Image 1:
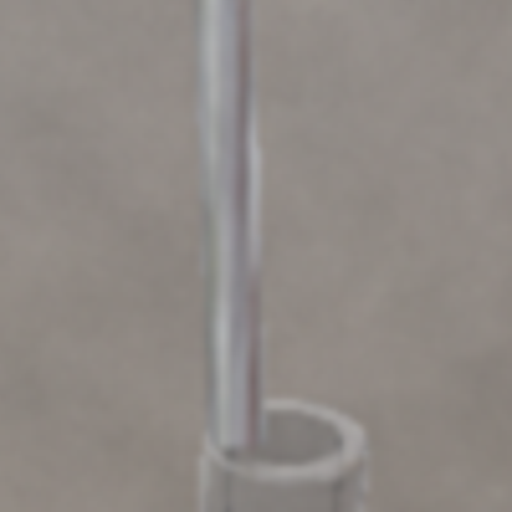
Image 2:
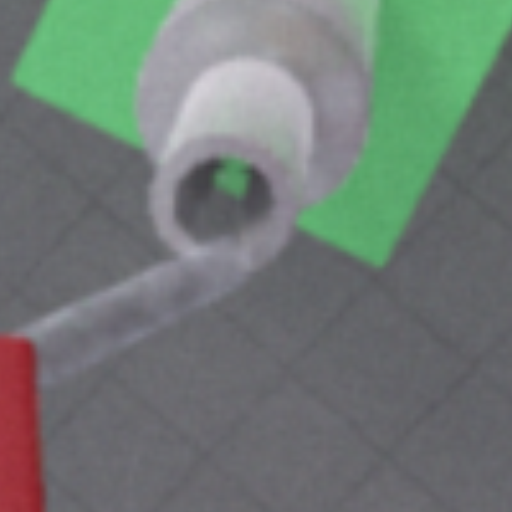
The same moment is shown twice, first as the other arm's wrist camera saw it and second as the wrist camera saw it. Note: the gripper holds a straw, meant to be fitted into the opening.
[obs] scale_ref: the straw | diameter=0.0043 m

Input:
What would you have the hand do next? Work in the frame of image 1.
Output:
Tilt the straw's rear end 4 degrees right and 16 degrees closer to the camera, pivoting on its leading end. Shift the straw 3.7 mm right and 3.0 mm farther from the camera. Then slide it straight in.
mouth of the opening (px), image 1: [286, 437]
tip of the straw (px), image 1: [237, 442]
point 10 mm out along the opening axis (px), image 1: [292, 321]
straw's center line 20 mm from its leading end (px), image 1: [229, 178]
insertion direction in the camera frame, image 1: [0.00, 0.86, 0.51]
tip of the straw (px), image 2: [227, 263]
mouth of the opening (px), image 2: [224, 205]
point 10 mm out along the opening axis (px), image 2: [214, 237]
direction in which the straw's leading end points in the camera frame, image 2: [0.48, -0.03, 0.88]
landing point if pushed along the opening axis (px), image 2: [228, 259]
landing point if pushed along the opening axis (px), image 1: [236, 454]
